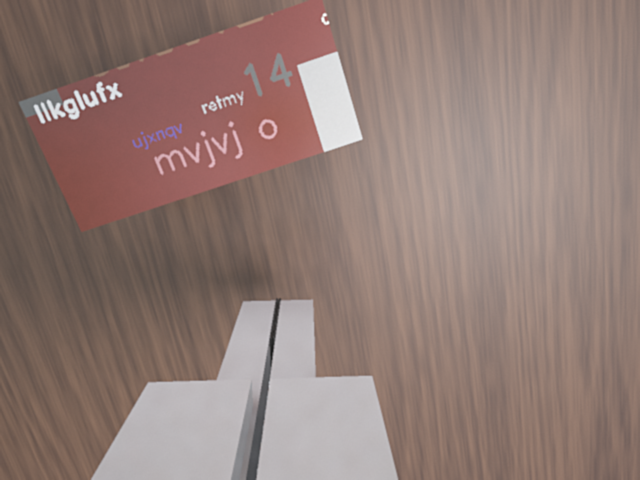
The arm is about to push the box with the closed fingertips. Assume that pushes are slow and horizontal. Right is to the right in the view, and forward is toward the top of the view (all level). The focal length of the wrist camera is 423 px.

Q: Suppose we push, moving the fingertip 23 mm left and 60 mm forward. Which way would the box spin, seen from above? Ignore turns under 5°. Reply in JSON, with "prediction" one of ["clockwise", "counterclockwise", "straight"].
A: {"prediction": "clockwise"}
